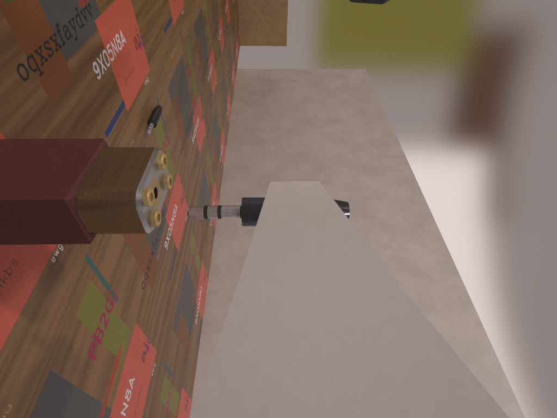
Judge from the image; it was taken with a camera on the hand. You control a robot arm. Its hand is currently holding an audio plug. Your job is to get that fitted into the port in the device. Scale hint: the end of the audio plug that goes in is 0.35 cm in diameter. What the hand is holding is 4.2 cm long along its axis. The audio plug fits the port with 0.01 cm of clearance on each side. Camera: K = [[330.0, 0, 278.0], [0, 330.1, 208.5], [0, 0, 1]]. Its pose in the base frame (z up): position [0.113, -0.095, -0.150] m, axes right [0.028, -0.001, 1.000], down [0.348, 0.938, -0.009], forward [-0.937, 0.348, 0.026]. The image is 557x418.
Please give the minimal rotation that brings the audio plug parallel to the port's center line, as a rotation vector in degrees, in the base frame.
[0, 0, 0]
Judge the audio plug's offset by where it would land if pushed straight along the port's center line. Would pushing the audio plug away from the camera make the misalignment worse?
No
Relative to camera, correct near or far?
Far
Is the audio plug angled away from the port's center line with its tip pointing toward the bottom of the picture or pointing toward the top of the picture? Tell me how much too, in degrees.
0°
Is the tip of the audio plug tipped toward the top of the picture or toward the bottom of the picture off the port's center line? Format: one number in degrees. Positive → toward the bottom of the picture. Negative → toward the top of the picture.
0
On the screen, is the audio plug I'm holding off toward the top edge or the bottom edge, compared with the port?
bottom
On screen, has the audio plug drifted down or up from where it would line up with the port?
Down
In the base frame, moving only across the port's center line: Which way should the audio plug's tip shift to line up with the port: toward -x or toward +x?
-x
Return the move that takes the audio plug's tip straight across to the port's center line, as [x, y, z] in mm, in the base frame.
[-17.8, 0.3, 0.0]
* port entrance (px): (155,192)
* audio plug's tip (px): (188,212)
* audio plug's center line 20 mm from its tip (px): (265,211)
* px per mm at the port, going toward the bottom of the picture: 3.2
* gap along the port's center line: 14.1 mm
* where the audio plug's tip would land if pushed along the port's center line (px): (133,212)
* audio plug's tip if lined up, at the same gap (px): (201,192)
